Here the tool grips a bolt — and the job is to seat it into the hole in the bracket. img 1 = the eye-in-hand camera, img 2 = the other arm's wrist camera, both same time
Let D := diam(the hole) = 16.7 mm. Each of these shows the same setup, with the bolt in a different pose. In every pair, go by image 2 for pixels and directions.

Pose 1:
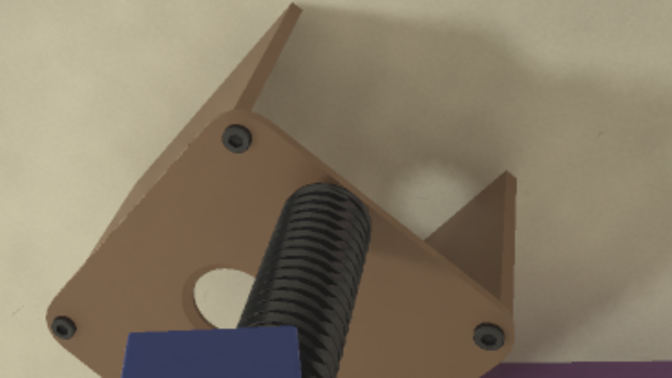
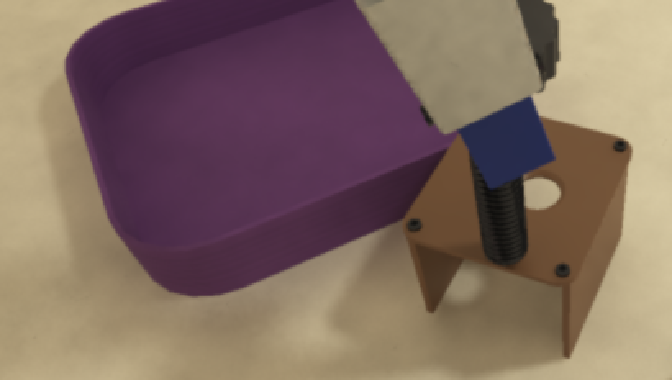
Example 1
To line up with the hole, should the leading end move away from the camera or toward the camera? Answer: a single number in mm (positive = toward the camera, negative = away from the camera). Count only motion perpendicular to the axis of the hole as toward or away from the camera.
-30

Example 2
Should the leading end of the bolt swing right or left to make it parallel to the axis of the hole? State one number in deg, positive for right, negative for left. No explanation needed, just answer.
0

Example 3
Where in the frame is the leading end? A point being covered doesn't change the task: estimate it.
(505, 248)

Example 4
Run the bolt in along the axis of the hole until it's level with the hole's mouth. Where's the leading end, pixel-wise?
(506, 256)

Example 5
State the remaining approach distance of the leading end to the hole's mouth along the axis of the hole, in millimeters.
5 mm

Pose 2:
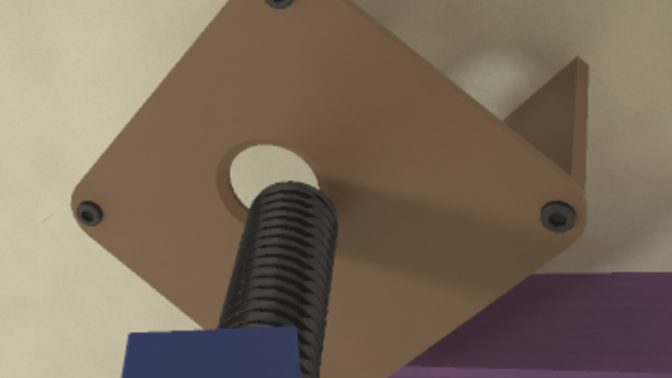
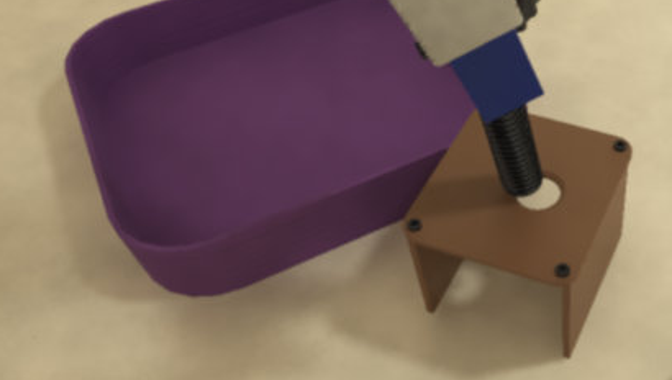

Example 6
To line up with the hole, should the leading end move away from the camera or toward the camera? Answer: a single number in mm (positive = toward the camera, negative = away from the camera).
2

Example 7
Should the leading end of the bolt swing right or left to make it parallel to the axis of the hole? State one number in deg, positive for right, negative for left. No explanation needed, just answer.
-7

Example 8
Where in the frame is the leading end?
(522, 181)

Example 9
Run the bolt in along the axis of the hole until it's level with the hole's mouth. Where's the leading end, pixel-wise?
(523, 187)

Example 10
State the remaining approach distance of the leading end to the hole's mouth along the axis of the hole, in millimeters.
3 mm

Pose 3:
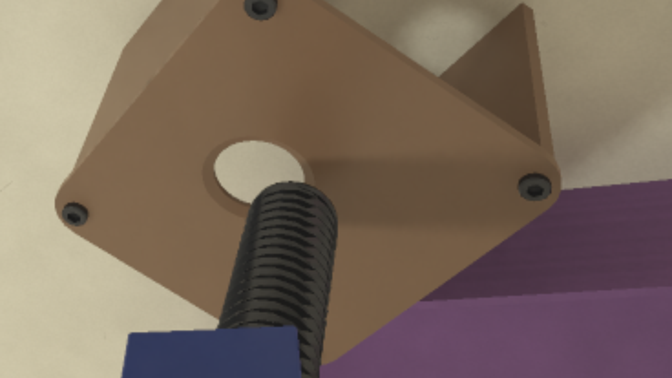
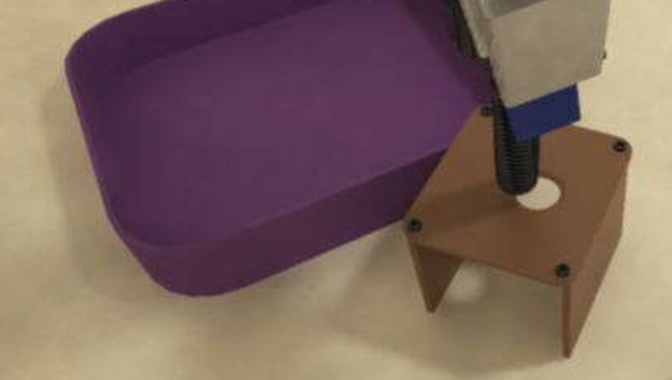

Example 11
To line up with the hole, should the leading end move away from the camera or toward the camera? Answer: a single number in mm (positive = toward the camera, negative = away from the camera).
-1

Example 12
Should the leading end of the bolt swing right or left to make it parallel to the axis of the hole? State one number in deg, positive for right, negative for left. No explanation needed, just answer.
2

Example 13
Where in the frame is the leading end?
(517, 178)

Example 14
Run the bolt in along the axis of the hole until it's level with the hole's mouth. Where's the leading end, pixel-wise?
(518, 192)

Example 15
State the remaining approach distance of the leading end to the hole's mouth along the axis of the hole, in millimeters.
8 mm

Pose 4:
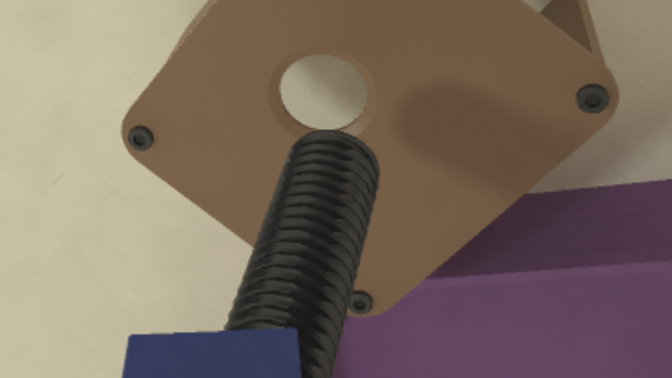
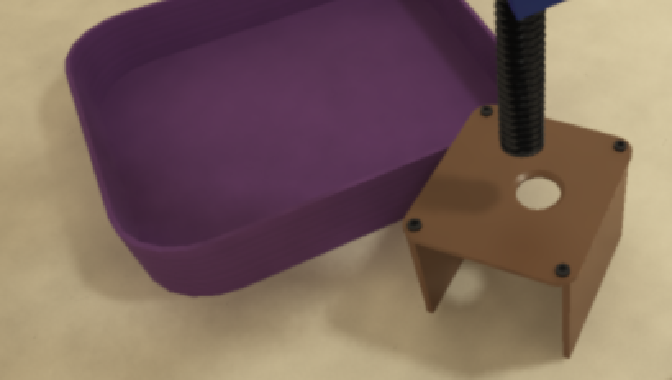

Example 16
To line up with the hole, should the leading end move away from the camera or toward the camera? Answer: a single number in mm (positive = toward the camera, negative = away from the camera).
-1

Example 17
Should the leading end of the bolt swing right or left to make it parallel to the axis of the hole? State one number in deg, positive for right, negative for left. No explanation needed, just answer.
2

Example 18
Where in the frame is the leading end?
(522, 144)

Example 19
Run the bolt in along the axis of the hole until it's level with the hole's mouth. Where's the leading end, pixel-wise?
(525, 193)

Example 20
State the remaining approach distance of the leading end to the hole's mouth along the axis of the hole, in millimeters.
25 mm

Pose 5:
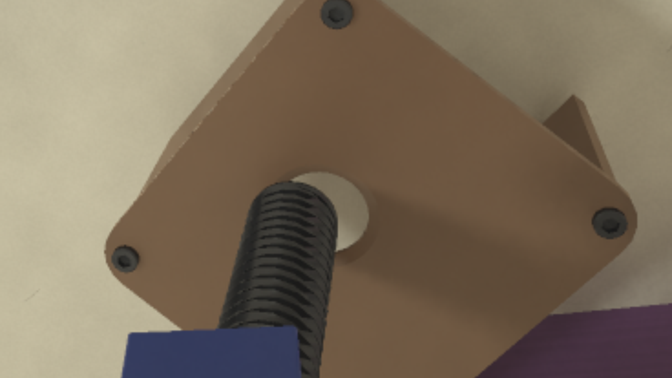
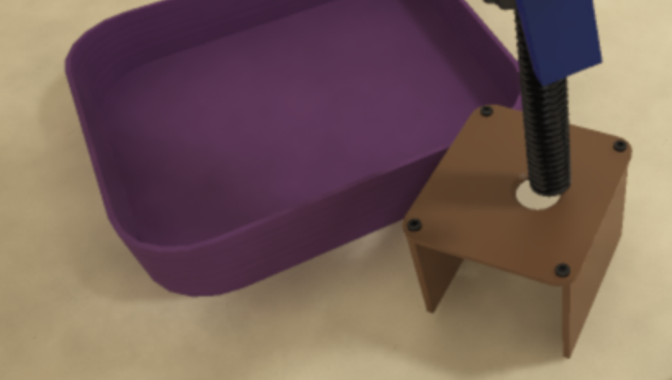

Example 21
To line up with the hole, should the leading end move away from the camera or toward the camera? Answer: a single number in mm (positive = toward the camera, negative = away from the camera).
-1

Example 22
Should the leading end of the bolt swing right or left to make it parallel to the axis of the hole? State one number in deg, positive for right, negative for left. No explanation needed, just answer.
-1

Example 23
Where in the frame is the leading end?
(550, 183)

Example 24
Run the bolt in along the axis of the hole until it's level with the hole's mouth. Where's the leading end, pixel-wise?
(550, 191)

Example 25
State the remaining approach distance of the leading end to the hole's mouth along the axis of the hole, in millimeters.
4 mm

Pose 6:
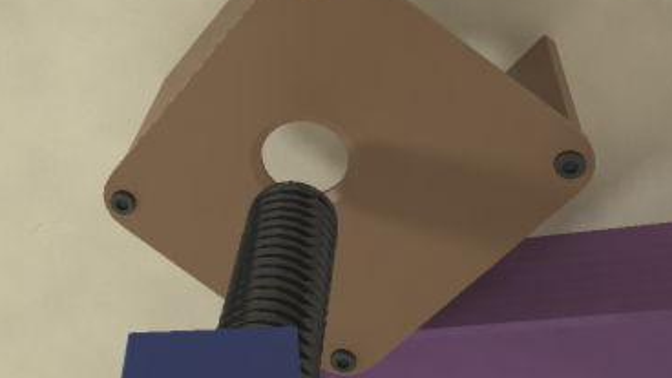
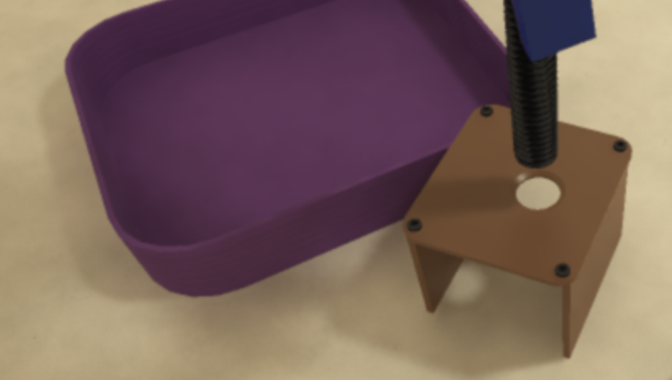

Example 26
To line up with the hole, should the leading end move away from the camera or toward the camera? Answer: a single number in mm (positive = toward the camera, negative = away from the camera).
0

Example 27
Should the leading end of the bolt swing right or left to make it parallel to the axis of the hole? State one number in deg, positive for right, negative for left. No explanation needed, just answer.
0

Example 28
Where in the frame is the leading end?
(536, 153)

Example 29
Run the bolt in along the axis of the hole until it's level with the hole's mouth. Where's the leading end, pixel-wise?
(537, 190)

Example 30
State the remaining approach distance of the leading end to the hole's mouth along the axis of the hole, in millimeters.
19 mm
